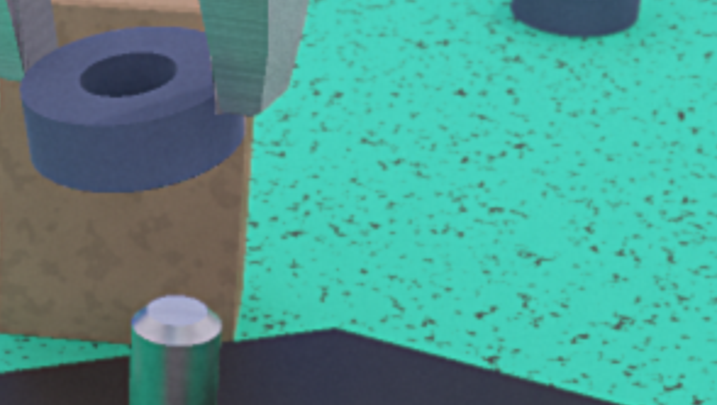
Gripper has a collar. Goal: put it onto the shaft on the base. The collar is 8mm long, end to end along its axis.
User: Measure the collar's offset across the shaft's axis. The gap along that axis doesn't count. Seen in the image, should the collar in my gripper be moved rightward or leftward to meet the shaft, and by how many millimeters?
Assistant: Rightward, 5.4 mm
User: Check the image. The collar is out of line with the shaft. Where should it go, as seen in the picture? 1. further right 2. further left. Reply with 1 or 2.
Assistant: 1
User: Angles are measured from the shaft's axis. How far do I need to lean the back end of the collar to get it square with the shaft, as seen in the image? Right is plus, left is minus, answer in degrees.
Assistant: 9°
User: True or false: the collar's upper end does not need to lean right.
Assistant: false
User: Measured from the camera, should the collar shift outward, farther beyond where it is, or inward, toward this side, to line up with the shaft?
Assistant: Outward
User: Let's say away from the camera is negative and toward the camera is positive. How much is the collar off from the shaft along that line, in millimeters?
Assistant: +2.9 mm
